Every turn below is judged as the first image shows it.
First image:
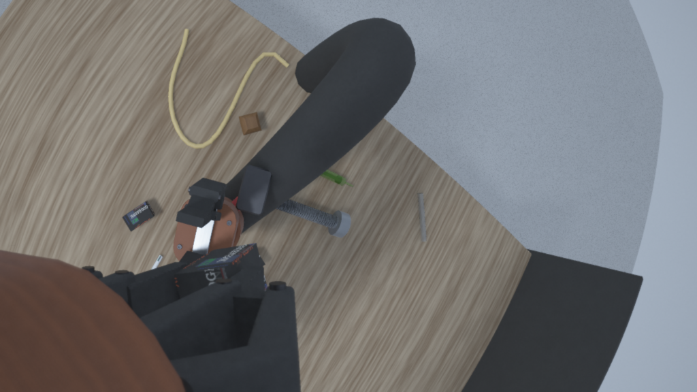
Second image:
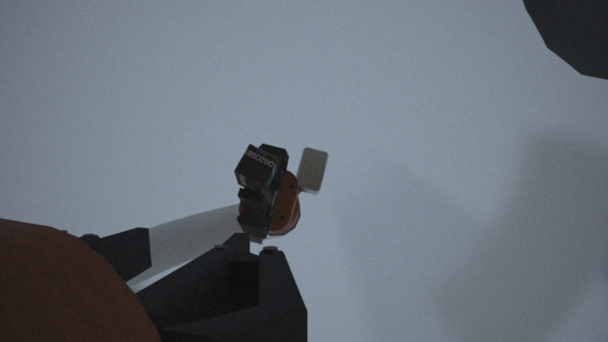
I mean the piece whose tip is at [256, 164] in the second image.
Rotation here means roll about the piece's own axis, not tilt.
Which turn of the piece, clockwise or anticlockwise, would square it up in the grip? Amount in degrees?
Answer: 11° clockwise

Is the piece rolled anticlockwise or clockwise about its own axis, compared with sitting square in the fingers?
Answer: Anticlockwise

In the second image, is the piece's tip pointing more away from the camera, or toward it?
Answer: Toward
